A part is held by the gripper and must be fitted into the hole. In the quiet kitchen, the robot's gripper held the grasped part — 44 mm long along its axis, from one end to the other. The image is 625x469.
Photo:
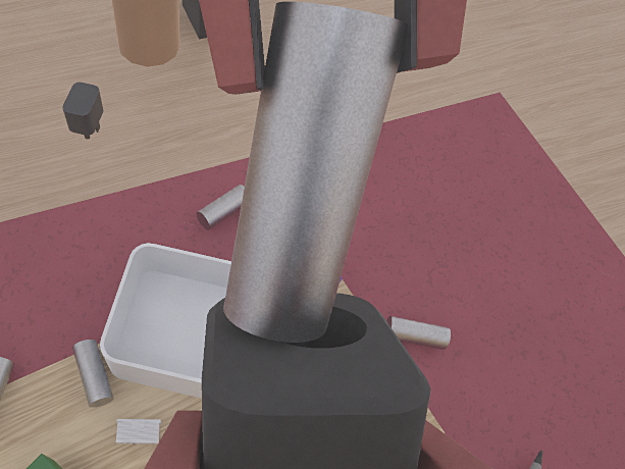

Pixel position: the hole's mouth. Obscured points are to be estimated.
(312, 323)
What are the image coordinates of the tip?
(275, 315)
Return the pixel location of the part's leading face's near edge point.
(271, 339)
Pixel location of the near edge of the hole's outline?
(313, 348)
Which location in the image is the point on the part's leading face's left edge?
(224, 305)
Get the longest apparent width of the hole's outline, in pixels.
108 px
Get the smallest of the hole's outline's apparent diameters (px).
44 px
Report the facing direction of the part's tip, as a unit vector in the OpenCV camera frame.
[-0.16, 0.89, 0.42]
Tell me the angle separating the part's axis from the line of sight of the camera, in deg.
65°
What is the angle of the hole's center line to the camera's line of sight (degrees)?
66°
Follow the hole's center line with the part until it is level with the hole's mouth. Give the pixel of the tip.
(274, 325)
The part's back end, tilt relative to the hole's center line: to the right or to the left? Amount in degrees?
Right, 9°
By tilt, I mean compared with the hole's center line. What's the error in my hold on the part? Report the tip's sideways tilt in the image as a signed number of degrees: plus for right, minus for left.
-9°
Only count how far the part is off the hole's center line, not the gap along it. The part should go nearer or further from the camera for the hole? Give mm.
Further, 1.5 mm.
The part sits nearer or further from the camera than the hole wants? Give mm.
Nearer, 1.5 mm.
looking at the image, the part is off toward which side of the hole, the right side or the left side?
the left side
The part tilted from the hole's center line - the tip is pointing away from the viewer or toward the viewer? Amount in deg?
Away, 1°
